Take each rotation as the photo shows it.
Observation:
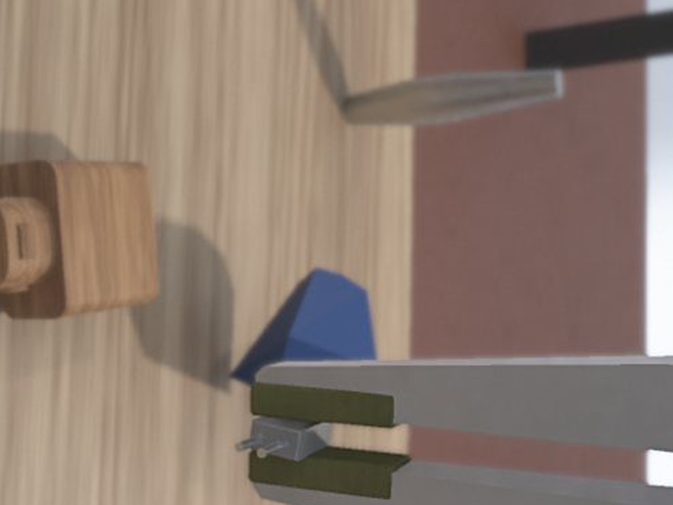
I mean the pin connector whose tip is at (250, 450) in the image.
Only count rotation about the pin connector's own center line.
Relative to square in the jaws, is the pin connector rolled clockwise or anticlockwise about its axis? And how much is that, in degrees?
Clockwise, 8 deg
